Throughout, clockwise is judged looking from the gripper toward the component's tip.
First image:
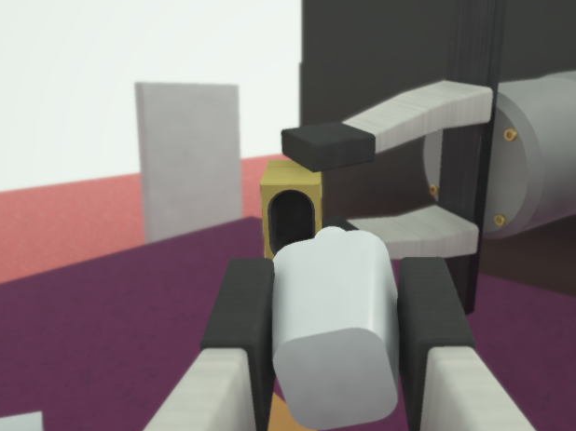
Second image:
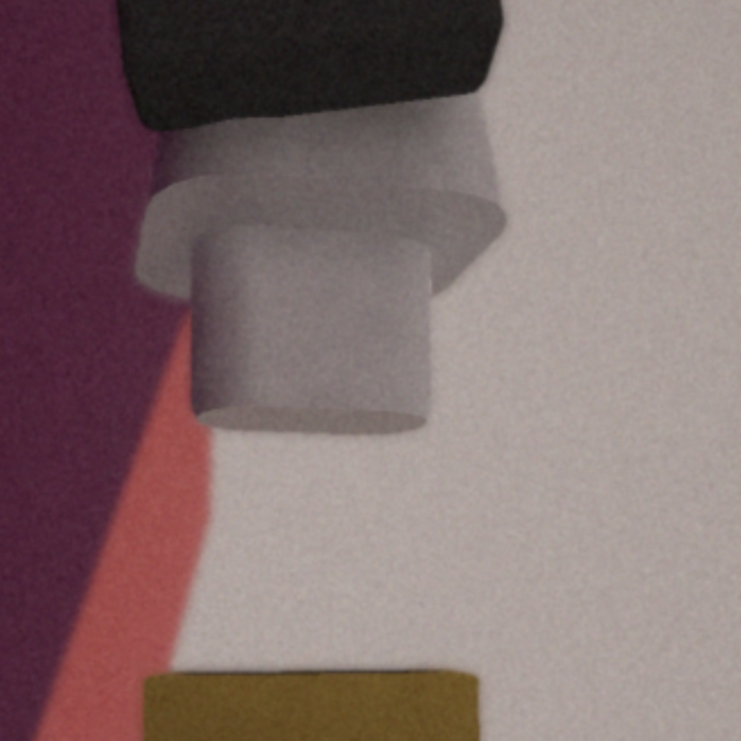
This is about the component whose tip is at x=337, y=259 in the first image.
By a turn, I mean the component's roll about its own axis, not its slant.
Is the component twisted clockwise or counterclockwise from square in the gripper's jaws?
counterclockwise
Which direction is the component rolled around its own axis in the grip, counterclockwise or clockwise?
counterclockwise
